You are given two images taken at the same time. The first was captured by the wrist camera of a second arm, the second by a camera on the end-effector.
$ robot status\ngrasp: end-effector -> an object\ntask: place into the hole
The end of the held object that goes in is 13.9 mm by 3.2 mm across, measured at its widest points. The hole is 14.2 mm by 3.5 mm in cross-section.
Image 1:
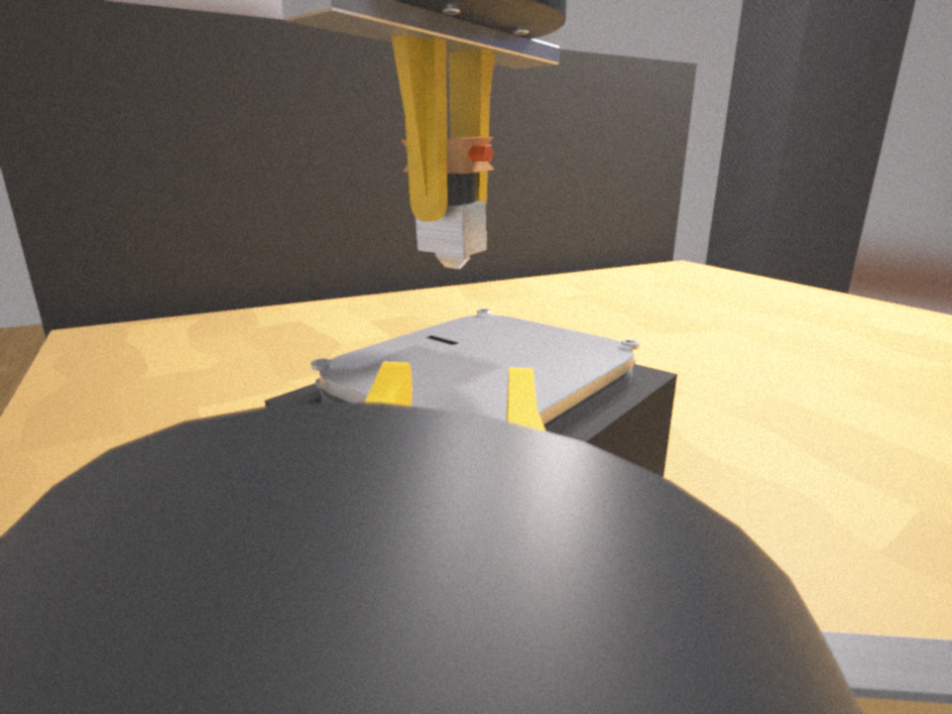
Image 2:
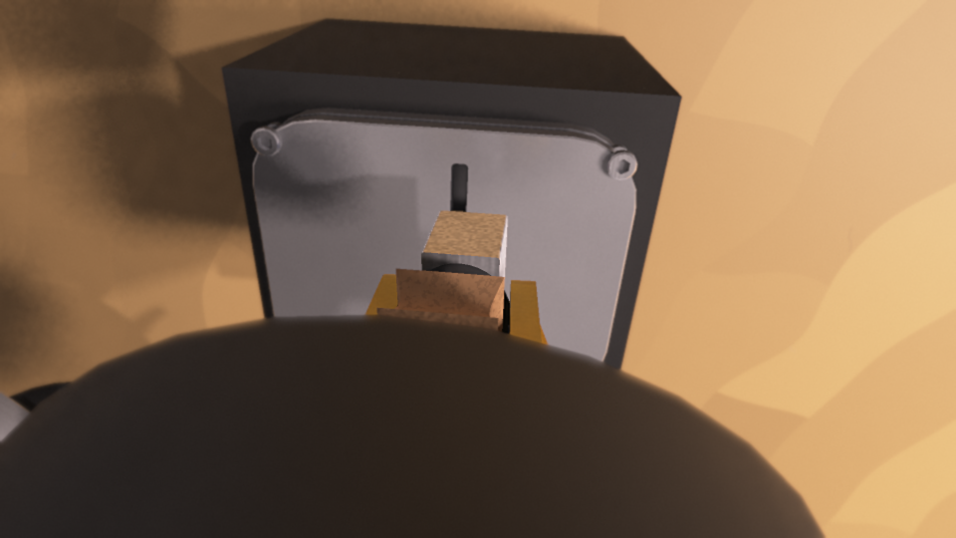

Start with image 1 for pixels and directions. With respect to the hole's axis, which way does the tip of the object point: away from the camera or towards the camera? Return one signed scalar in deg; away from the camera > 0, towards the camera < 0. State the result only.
2
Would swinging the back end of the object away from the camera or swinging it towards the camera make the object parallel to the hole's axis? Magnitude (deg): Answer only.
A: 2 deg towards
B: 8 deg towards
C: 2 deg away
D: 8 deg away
C
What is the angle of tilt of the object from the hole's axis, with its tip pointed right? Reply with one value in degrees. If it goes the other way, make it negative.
2
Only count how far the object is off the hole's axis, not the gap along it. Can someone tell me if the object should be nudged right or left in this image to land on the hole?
It should be nudged left.
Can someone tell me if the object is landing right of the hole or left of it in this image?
It's landing right of it.
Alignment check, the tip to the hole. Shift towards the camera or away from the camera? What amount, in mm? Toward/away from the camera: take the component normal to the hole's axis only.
Towards, 3.9 mm
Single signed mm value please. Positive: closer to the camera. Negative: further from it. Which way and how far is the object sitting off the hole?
-3.9
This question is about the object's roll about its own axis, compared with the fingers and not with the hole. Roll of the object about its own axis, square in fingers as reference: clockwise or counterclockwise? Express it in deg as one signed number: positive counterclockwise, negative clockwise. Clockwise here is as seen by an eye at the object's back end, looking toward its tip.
0
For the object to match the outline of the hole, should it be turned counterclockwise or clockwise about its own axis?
Clockwise
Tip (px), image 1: (452, 267)
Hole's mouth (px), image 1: (441, 340)
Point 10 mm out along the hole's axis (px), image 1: (441, 313)
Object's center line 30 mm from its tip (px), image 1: (448, 179)
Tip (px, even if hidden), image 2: (476, 248)
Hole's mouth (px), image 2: (458, 192)
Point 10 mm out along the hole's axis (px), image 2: (454, 210)
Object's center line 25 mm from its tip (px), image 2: (457, 319)
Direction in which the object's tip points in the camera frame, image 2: [0.12, -0.50, 0.86]
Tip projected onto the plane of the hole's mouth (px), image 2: (483, 197)
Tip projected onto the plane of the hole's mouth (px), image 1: (453, 336)
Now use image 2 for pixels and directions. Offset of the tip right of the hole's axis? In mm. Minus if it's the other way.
5.9
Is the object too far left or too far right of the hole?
right
